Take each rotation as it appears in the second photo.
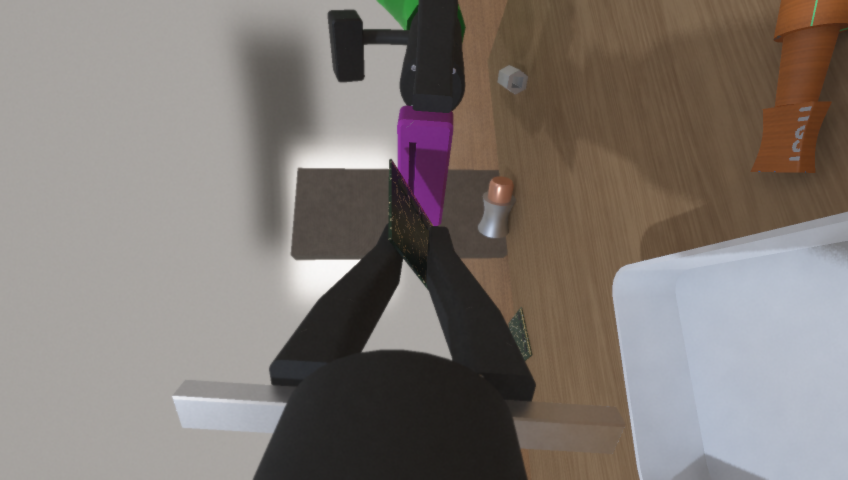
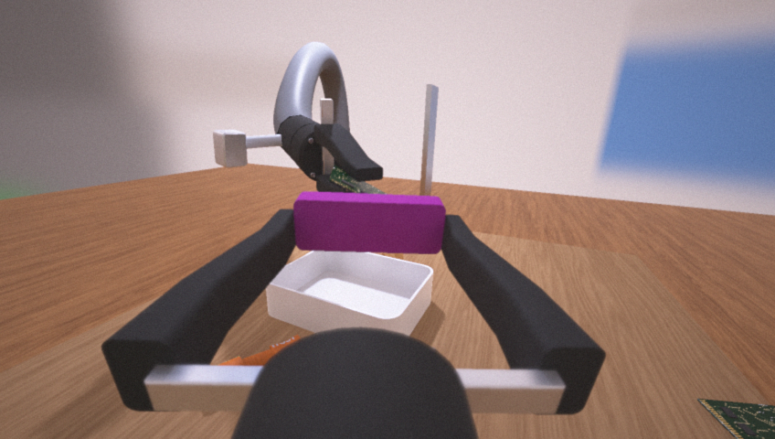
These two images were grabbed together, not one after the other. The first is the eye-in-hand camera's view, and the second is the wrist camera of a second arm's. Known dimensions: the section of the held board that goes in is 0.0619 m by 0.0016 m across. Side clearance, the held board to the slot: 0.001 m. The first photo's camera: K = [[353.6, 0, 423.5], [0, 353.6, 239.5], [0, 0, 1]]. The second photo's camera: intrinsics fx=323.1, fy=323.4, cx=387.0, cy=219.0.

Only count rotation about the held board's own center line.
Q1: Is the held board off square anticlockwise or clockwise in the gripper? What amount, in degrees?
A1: Clockwise, 28 degrees
